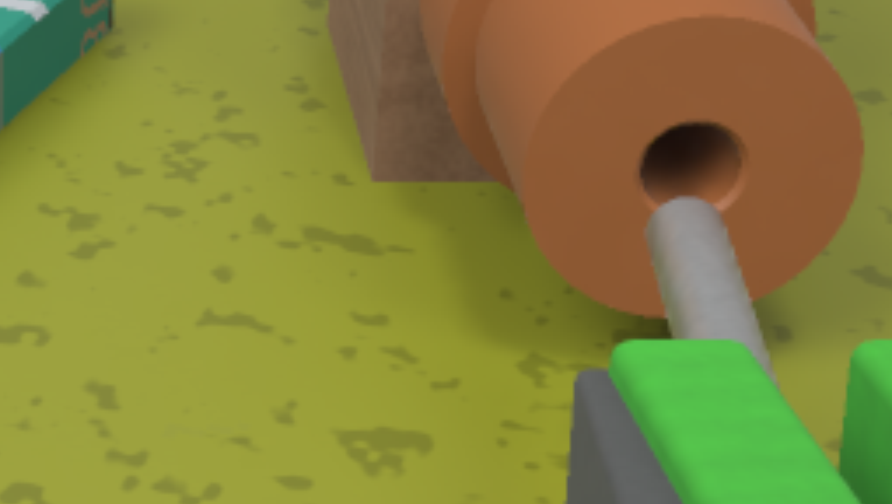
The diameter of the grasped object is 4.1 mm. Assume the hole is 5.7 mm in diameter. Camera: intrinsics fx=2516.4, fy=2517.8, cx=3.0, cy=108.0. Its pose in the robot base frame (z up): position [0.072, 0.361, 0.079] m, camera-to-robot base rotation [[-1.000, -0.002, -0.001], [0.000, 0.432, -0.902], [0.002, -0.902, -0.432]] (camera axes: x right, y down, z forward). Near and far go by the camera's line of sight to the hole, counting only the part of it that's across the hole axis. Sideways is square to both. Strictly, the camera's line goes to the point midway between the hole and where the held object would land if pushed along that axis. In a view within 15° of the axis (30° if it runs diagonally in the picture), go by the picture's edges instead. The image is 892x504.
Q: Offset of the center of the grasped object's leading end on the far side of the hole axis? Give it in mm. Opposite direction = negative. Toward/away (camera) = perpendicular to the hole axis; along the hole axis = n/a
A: -3.0

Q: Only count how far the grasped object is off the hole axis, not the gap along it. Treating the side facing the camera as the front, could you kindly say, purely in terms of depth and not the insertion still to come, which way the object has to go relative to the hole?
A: Toward the back

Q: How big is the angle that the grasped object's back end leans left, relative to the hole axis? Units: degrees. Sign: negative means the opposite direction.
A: 5

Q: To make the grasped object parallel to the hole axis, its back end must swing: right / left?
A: right

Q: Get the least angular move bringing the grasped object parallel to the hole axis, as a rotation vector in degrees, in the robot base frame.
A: [1, 0, 5]

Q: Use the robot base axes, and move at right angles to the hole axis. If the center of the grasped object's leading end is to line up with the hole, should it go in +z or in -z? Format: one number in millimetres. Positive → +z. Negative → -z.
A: -1.7

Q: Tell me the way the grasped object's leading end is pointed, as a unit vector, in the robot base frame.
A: [-0.10, -1.00, 0.01]

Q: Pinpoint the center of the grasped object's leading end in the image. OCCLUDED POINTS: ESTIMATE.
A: (683, 227)

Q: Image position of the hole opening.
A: (692, 171)

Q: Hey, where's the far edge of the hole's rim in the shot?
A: (712, 209)

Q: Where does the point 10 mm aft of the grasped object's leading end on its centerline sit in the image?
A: (713, 324)

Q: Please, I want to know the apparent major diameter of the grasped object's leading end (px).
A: 63 px

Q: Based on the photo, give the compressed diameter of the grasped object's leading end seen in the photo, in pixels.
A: 53 px

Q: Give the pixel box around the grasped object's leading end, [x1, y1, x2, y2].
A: [652, 200, 715, 254]

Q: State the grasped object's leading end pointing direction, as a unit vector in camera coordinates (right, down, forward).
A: [0.10, -0.44, 0.89]

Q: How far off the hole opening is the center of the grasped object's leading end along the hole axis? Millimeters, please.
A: 10.0 mm

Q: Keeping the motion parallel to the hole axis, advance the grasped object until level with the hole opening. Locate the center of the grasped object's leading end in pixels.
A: (641, 144)

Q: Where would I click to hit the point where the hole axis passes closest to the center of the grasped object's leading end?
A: (738, 256)
